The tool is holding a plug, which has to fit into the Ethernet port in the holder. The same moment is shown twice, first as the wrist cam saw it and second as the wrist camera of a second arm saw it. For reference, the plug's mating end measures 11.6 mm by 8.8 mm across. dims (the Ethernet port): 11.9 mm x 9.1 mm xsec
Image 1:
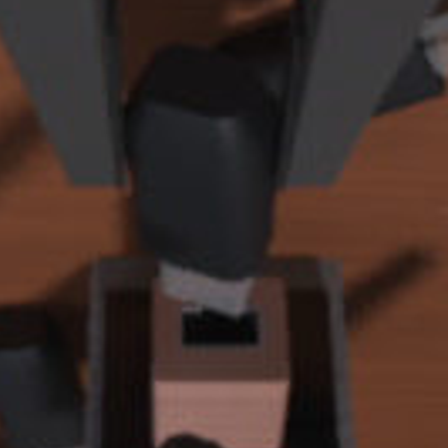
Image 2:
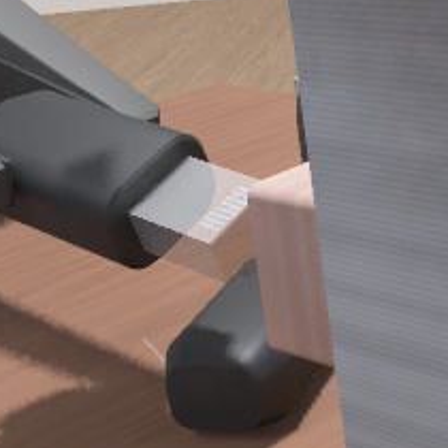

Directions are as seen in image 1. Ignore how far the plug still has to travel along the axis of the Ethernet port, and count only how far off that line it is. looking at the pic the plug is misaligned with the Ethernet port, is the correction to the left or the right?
to the right
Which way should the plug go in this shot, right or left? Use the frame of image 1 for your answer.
It should go right.
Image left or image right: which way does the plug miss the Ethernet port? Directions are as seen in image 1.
Image left
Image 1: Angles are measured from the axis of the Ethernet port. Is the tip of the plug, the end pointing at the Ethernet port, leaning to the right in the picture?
Yes
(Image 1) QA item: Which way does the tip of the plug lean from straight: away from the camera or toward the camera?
The tip leans 8° away from the camera.
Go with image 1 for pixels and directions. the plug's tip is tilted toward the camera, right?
no
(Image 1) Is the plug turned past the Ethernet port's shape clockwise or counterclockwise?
clockwise
